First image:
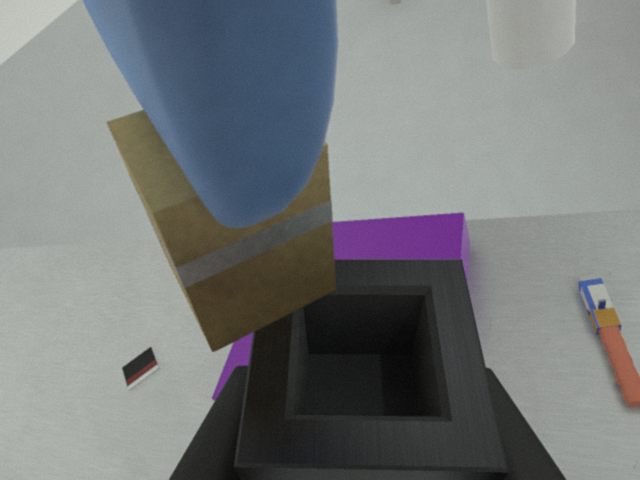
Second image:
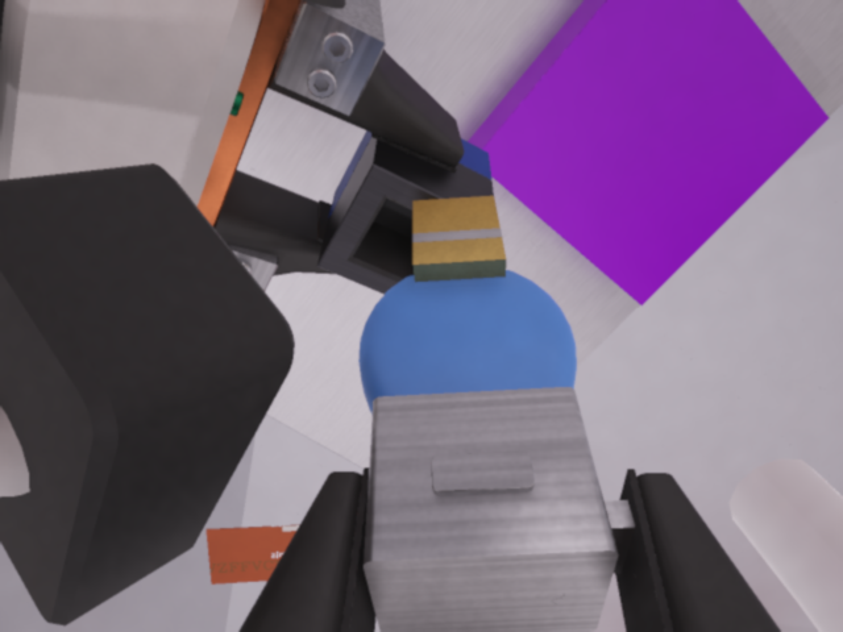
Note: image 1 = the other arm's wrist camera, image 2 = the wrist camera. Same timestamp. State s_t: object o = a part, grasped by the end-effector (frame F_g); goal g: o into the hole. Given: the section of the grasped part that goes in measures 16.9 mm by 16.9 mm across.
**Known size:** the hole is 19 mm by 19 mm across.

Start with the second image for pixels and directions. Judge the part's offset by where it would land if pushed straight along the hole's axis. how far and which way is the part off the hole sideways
11.4 mm right

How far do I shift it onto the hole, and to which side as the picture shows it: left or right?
11.4 mm to the left

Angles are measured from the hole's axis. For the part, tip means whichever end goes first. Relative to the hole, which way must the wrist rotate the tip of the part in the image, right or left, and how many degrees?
Right, 2 degrees

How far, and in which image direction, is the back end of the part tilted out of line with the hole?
2° to the right

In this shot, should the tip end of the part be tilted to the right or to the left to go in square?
It should be tilted to the right.

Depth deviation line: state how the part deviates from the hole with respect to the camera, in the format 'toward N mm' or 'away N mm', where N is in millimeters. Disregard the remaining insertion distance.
toward 11.6 mm

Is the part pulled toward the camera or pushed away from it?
pulled

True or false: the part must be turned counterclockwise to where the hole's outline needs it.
False
